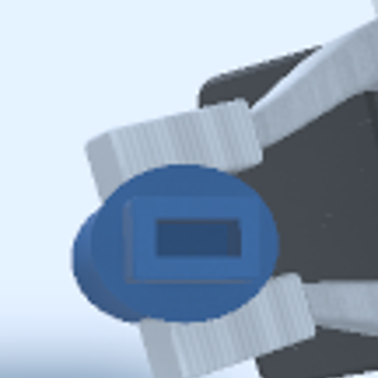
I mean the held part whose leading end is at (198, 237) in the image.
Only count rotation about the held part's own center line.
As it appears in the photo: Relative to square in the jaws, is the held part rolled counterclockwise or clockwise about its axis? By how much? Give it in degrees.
clockwise, 16°

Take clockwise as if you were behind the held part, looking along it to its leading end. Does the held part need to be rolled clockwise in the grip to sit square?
yes
